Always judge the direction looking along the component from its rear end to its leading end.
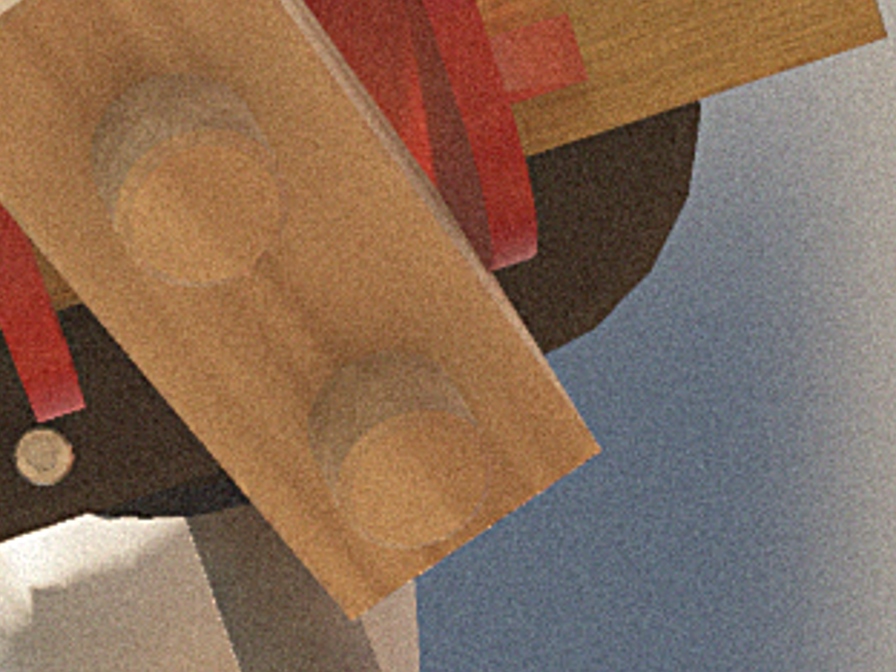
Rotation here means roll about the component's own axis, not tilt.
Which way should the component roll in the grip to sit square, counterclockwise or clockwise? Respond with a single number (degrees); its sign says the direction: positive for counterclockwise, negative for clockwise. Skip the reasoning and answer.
18.2
